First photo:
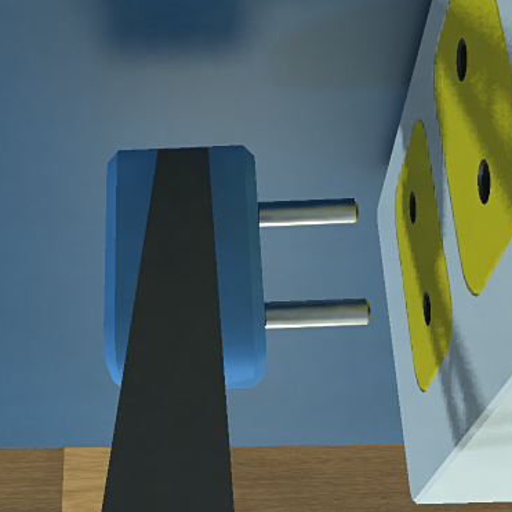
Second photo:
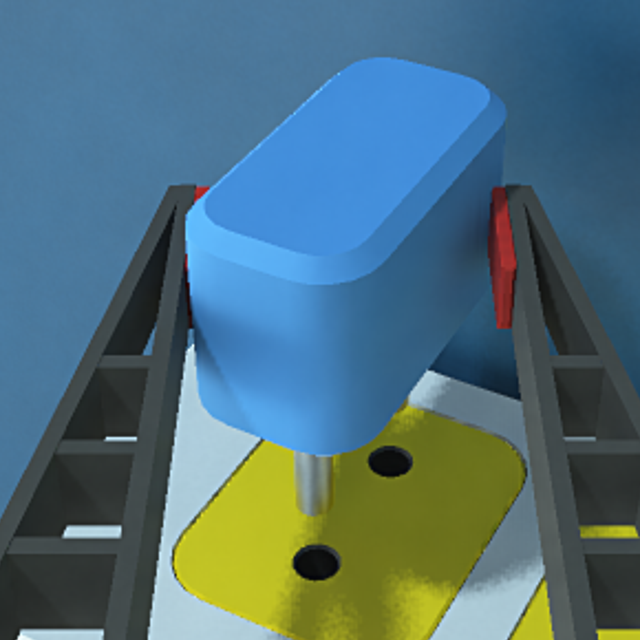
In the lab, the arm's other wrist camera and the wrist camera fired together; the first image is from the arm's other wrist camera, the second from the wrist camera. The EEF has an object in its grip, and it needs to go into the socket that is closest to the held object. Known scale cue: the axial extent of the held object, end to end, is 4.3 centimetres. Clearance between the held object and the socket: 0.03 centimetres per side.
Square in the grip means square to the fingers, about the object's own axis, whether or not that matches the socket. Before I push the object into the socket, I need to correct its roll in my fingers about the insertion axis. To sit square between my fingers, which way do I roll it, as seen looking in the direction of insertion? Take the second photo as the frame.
Counterclockwise

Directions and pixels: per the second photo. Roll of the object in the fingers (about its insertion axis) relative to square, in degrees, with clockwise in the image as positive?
28.1°

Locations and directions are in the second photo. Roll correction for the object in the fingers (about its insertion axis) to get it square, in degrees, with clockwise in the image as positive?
-28.1°
